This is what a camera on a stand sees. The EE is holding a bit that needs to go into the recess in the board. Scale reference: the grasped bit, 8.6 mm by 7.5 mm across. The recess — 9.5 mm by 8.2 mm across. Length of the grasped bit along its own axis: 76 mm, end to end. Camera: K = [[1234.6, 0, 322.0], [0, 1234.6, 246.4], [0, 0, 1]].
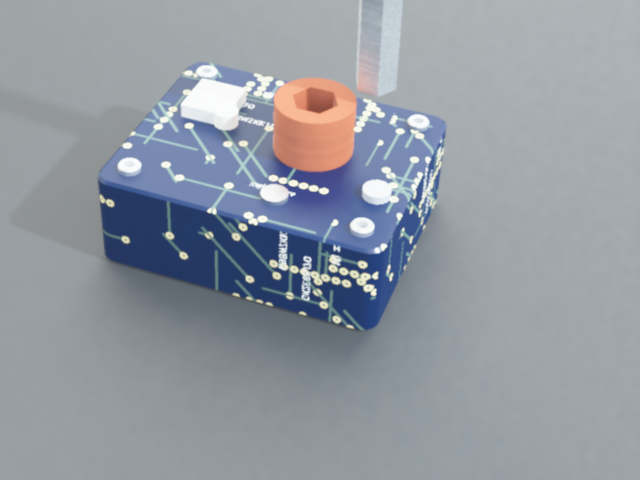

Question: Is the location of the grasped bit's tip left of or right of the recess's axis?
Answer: Right
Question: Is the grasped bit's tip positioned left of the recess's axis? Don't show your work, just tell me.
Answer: No
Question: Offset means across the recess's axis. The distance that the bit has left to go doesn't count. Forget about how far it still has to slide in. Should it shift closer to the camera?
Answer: Yes
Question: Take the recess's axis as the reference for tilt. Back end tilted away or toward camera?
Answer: toward
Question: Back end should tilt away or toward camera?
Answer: away
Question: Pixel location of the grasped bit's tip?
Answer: (375, 85)
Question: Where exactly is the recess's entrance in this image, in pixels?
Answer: (315, 100)
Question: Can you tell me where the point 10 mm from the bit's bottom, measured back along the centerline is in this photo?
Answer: (378, 42)
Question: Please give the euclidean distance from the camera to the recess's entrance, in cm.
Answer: 24.2 cm
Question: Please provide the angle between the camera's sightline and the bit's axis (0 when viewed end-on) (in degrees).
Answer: 53
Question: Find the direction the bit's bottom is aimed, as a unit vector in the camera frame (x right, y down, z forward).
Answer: [-0.02, 0.71, 0.70]
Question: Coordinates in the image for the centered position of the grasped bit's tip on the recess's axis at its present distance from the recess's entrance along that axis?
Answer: (315, 87)
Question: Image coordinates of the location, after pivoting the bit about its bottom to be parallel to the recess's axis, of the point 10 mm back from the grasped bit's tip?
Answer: (379, 40)
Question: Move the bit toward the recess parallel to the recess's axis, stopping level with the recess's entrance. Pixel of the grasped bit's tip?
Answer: (374, 97)
